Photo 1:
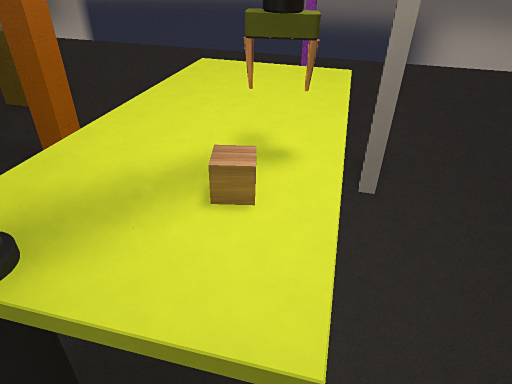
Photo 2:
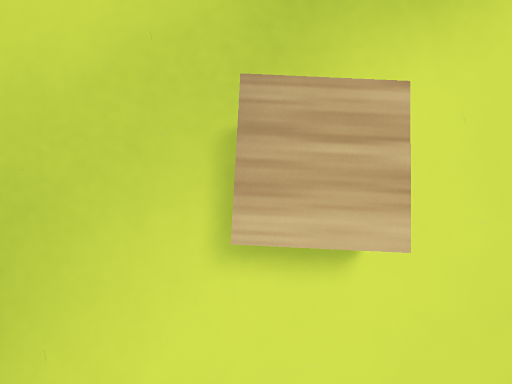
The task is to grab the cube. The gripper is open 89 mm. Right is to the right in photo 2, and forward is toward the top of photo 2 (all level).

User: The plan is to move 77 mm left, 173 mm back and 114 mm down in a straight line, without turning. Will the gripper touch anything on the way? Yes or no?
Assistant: Yes
